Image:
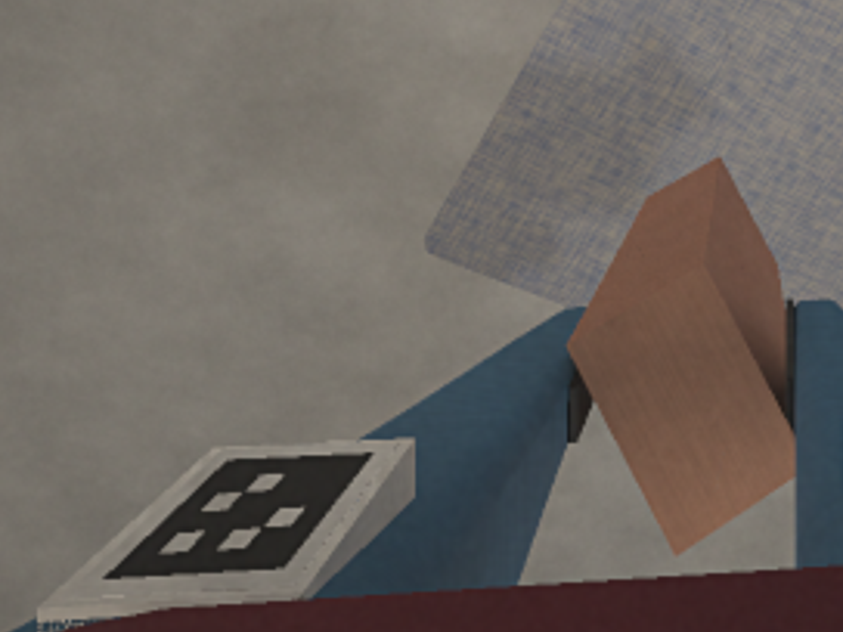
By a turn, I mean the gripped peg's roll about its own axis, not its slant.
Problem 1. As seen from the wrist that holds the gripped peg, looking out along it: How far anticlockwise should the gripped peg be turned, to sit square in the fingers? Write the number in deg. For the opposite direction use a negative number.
-29
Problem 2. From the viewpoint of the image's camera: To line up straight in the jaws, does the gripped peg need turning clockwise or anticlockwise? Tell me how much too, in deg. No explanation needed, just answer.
Clockwise, 29 degrees
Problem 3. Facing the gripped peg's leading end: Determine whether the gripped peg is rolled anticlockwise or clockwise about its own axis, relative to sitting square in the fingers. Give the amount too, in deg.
Clockwise, 29 degrees
